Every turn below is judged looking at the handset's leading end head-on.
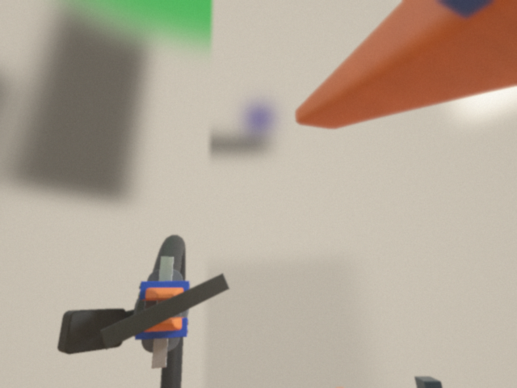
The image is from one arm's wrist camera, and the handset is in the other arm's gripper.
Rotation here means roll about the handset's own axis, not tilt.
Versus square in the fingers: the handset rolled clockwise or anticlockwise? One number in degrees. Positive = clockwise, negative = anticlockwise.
-24
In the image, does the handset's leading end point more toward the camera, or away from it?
toward
